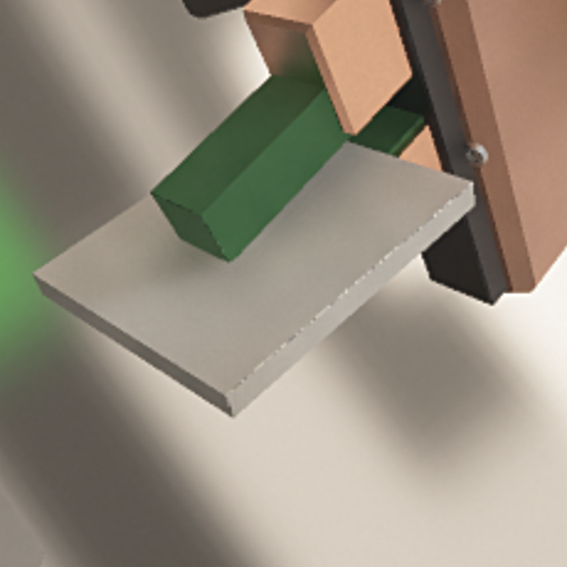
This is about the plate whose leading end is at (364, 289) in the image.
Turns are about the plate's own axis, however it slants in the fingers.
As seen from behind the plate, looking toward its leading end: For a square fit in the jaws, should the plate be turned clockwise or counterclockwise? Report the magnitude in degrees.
11.7 degrees clockwise
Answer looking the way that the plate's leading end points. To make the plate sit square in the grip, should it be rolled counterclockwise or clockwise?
clockwise
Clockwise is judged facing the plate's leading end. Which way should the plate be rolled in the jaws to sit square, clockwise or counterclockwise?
counterclockwise
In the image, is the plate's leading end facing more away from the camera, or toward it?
toward
